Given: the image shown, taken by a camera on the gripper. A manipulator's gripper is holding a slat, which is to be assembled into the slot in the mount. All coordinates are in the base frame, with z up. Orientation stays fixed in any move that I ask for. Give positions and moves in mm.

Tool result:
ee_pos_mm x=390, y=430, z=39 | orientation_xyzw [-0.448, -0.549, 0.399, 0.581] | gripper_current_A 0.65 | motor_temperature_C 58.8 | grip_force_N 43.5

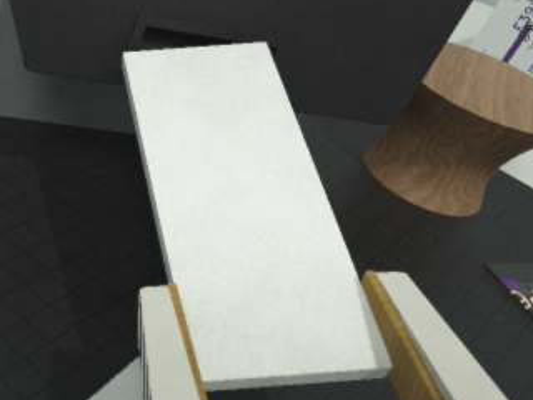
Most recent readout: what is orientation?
[-0.448, -0.549, 0.399, 0.581]
